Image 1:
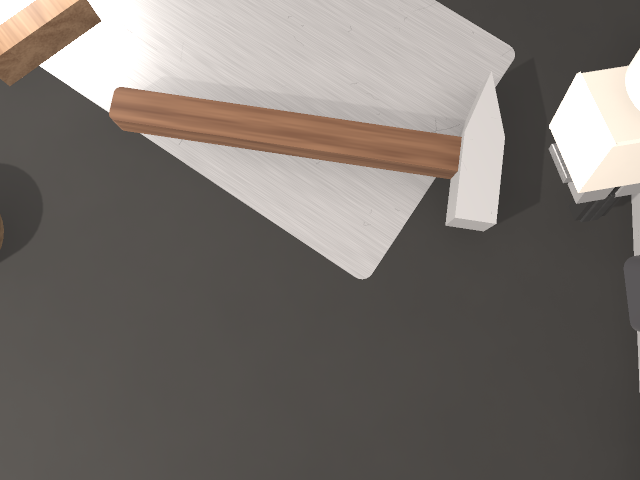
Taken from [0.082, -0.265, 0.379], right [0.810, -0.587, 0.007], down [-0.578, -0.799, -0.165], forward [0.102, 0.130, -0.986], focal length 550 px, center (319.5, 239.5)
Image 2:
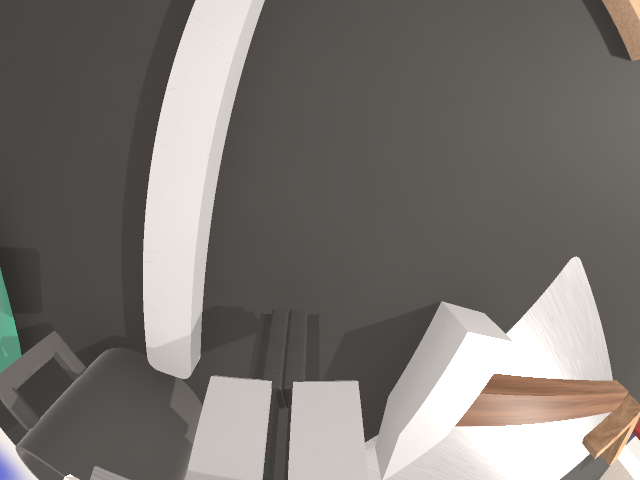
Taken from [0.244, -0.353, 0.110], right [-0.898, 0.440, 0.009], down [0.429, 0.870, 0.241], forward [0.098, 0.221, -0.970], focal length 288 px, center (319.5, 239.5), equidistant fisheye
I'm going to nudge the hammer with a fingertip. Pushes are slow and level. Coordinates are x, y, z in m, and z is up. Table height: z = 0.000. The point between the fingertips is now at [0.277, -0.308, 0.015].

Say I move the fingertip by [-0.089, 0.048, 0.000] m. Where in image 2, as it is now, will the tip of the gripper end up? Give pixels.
[517, 316]

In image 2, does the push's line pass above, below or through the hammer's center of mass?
Above it

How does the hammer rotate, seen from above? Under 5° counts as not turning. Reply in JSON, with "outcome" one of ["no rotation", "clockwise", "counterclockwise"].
{"outcome": "clockwise"}

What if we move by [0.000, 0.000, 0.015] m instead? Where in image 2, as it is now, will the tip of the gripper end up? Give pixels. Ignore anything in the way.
[287, 343]
